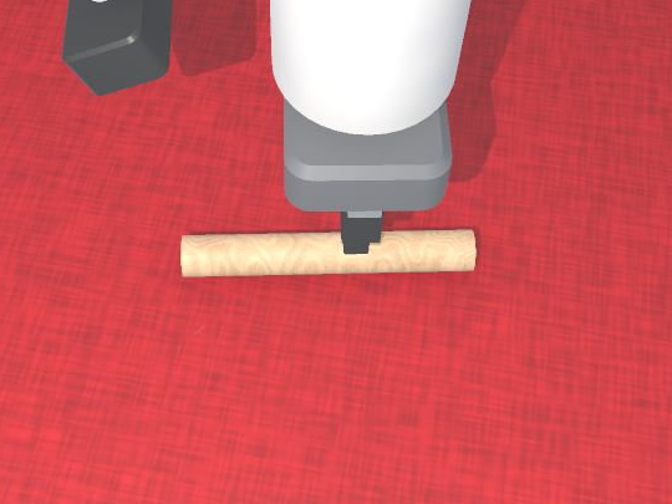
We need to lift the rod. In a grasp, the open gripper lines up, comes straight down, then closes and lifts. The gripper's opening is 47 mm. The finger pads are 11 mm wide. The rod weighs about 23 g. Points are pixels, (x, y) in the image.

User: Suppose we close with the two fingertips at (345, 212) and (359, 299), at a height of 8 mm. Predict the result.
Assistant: It's held firmly, and lifts cleanly.
